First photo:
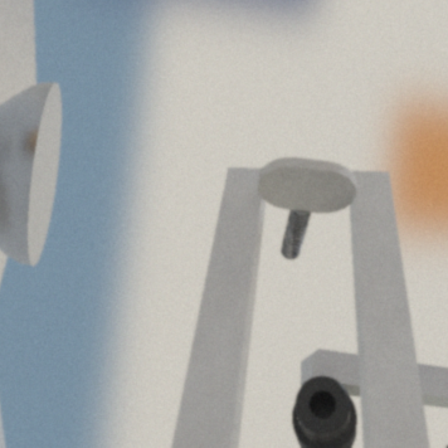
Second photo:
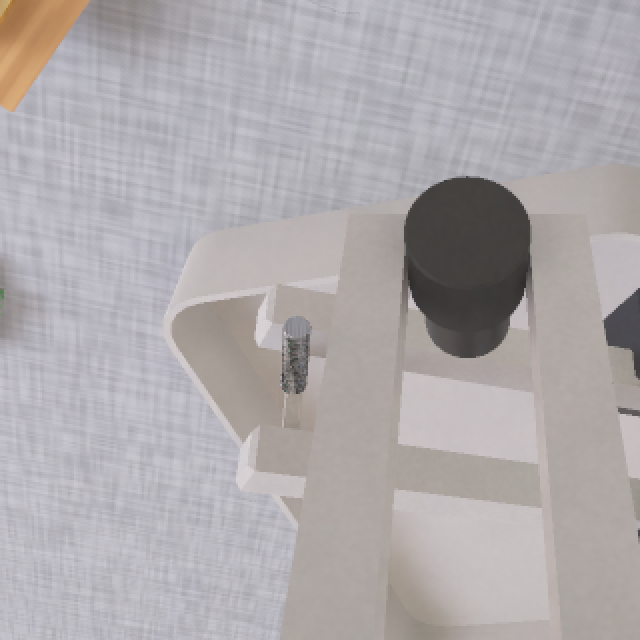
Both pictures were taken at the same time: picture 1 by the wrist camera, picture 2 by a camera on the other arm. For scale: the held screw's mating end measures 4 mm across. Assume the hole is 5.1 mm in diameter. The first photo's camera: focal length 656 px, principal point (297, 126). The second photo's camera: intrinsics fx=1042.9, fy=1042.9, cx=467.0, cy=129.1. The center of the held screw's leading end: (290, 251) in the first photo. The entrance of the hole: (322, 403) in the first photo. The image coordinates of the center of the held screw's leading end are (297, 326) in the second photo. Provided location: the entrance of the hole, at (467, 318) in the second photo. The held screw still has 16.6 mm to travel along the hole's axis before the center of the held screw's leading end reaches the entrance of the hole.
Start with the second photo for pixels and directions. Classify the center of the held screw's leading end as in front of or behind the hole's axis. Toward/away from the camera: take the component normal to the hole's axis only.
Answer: behind

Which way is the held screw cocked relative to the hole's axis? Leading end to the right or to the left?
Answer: right

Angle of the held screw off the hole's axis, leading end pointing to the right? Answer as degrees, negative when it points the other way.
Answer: 11

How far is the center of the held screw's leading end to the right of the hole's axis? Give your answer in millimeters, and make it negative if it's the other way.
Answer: -22.6

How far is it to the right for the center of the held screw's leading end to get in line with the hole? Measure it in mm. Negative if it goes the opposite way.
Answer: 22.6

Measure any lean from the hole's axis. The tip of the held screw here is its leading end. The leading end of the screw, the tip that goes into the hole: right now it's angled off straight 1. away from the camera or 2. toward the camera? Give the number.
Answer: 1

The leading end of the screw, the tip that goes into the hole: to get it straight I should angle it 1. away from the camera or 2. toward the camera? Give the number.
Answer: 2
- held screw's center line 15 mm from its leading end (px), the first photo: (301, 206)
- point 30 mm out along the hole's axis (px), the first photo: (316, 360)
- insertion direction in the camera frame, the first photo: [0.06, 0.57, 0.82]
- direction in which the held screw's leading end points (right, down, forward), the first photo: [-0.15, 0.68, 0.72]
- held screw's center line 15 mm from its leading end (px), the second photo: (294, 383)
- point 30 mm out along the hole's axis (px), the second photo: (467, 398)
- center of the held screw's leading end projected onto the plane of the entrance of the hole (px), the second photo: (279, 276)
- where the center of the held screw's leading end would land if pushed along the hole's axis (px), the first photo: (295, 283)
